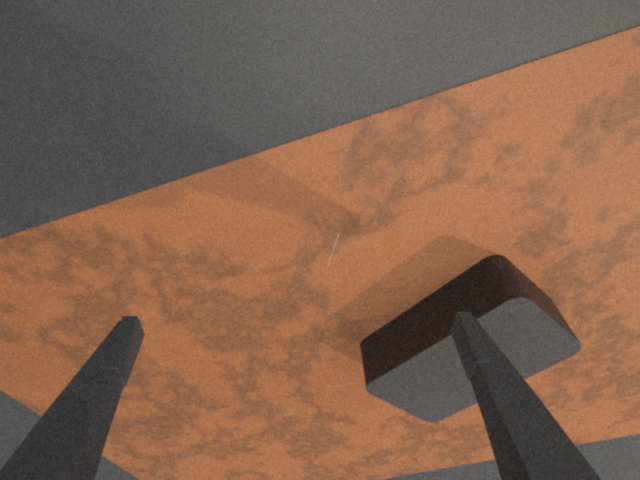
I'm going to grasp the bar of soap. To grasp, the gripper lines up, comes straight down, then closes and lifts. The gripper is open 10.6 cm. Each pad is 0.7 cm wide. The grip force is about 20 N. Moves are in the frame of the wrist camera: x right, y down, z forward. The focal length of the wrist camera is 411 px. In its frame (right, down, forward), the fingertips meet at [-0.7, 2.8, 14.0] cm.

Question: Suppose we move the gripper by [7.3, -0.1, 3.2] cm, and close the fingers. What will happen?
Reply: It slips out as the fingers close.
